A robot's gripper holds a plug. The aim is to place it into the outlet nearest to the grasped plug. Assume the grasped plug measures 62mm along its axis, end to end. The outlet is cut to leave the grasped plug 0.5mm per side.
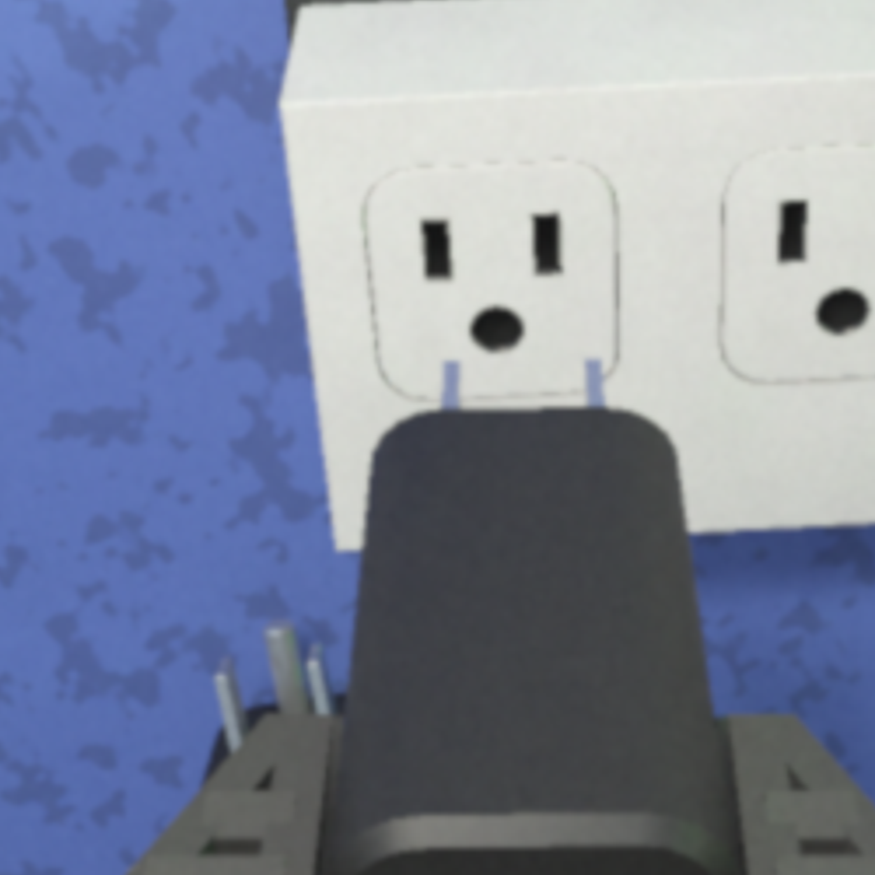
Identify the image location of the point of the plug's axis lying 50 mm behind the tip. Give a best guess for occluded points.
[530, 847]
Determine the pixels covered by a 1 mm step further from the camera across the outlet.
7.5
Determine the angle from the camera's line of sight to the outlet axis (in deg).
29°
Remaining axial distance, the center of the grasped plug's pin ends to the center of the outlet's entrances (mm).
45.2 mm
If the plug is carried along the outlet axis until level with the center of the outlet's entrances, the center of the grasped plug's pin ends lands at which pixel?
[511, 211]
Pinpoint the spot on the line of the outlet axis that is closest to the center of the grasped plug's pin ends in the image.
[501, 517]
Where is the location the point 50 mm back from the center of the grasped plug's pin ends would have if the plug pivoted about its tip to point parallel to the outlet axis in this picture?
[542, 834]
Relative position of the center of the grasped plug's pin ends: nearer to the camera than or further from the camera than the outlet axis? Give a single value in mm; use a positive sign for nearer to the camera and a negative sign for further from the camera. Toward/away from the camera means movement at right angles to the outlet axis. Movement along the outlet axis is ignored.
9.7
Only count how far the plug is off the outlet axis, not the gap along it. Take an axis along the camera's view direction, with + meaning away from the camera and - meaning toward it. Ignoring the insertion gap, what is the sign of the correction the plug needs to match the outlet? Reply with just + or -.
+
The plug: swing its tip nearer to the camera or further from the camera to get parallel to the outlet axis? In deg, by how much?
Further, 1°
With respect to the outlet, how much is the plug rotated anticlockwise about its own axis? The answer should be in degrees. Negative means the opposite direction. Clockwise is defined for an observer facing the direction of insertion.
-2
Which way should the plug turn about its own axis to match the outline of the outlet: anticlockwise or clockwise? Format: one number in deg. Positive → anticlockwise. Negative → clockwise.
2
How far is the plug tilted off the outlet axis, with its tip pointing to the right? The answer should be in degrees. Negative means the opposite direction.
1
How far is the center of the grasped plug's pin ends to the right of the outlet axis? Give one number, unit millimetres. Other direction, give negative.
2.3
